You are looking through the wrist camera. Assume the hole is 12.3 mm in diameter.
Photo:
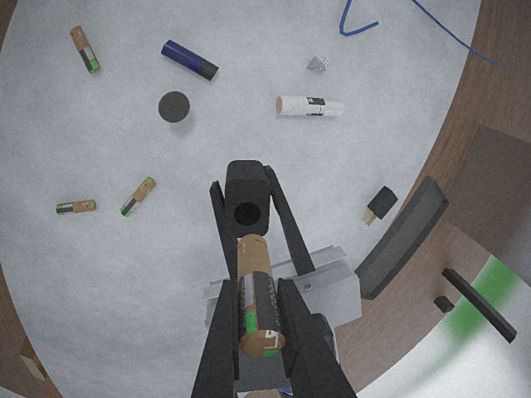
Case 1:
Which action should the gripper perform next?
Swing the held pin's back end 4 degrees away from the camera, pivoting on its tip. Shift the held pin 0.8 mm left and 4.3 mm toward the camera. Then slide it straight in.
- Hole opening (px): [247, 214]
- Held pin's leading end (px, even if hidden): [252, 245]
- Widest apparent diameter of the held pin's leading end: 23 px
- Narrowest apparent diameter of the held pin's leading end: 19 px
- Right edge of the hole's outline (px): [260, 213]
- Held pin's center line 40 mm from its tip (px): [259, 322]
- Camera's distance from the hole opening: 11.1 cm
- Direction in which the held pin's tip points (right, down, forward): [-0.10, -0.36, 0.93]
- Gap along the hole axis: 17.9 mm
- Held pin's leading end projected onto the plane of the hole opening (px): [249, 222]
